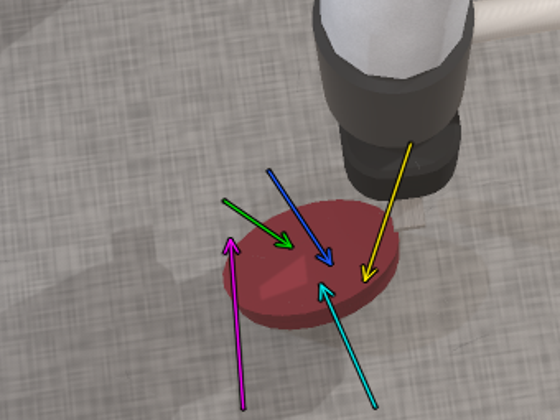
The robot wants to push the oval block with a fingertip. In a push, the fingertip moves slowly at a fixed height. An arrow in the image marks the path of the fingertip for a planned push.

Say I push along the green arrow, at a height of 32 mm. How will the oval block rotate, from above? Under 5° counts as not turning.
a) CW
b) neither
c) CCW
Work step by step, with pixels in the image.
The push goes from [224, 200] to [290, 246].
In the image, it goes mostly right.
The center of mass is at [314, 266]. Projected to the push's height, it's at [312, 261].
The push's line passes through the center of mass.
Pushing right, through the center of mass, slides it with almost no turn.
Answer: b
